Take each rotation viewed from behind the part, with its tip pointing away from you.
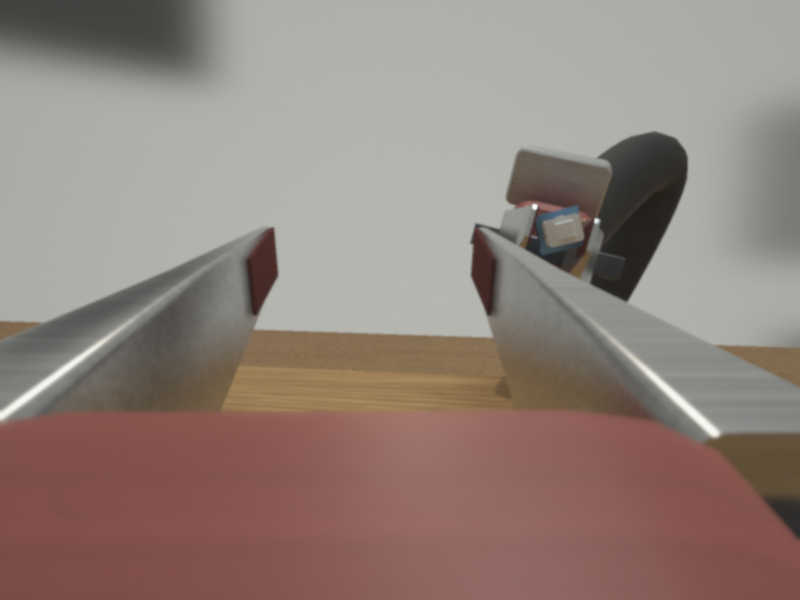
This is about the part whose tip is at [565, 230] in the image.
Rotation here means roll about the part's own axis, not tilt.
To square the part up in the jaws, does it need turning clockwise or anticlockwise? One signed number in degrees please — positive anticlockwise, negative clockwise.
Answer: 28

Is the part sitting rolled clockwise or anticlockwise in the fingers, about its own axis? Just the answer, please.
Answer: Clockwise
